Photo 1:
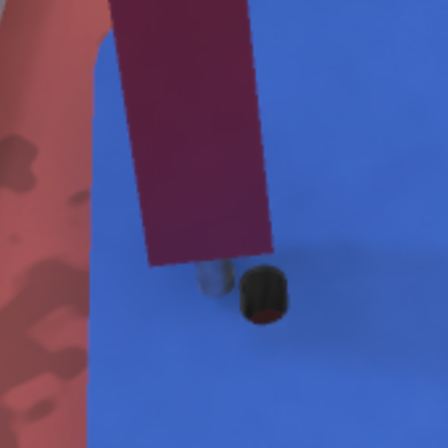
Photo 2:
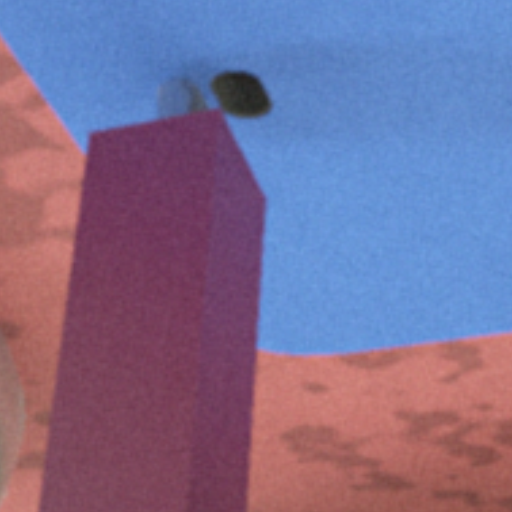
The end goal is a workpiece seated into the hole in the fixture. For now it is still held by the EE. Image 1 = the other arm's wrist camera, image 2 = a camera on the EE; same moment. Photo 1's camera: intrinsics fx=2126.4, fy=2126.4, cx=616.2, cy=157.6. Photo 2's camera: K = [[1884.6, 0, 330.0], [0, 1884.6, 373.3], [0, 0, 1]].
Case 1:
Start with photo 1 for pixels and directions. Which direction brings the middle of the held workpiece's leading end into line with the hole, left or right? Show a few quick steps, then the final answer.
Tip at [216, 276], hole at [263, 294]
Gap along the axis ≈ 1.1 mm
Pushed straight in, it lands at [217, 283]
Its miss has a component of 44.5 px left
Scale that way ≈ 11.15 px/mm
Offset = 44.5 / 11.15 = 4.0 mm
Answer: Right
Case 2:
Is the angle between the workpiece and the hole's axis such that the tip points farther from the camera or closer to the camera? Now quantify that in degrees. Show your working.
If it were straight, the workpiece would be seen about 41° from end-on
It's seen about 49° from end-on
Its tail end leans 49 - 41 = 8° farther from the camera, so its tip points closer to the camera
Answer: Closer, 8°
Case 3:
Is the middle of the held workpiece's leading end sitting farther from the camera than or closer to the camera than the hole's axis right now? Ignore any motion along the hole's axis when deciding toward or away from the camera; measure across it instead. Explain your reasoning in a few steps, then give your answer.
Photo 1: tip at [216, 276], hole at [263, 294]
Photo 2: tip at [185, 102], hole at [241, 95]
Let g be the gap along the axis, d the offset away from photo 1's camera, and s the offset to the right in photo 1
s ≈ -4.0 mm
In photo 1 it looks 2.2 mm out along the axis: 0.65 g + 0.76 d + 0.01 s = 2.2
In photo 2 it looks 0.7 mm out along the axis: 0.82 g - 0.53 d - 0.21 s = 0.7
Solving: g = 1.1 mm, d = 2.0 mm
Answer: Farther
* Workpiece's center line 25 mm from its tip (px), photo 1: [187, 52]
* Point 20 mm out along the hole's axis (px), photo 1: [245, 142]
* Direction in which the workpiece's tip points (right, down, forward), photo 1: [-0.02, 0.78, 0.62]
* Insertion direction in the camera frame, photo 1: [-0.04, 0.69, 0.72]
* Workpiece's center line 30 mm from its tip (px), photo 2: [155, 414]
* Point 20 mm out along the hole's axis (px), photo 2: [237, 312]
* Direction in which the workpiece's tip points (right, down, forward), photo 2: [0.03, -0.83, 0.56]
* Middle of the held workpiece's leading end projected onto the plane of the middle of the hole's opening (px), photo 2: [186, 90]
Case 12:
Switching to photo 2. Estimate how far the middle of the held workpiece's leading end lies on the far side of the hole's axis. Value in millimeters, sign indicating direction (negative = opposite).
-0.3
